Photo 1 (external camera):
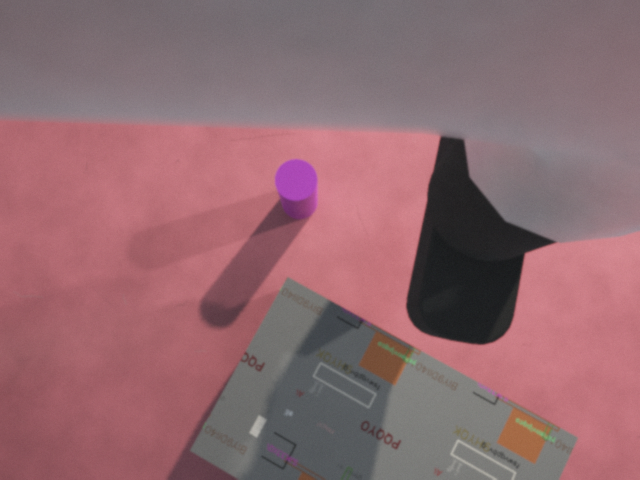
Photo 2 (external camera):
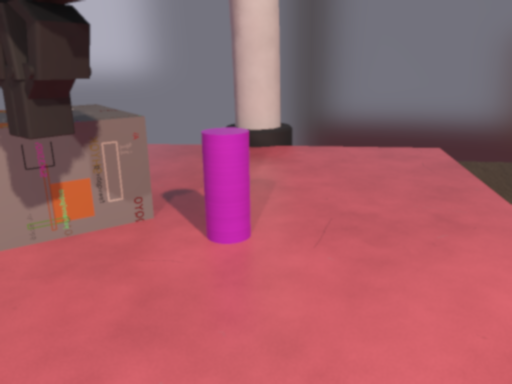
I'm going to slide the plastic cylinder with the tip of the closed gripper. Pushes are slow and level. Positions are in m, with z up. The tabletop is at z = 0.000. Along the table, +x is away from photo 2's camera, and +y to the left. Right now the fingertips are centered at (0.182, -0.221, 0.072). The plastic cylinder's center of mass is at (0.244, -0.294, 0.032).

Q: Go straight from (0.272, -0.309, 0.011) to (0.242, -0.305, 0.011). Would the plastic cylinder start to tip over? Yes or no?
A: No
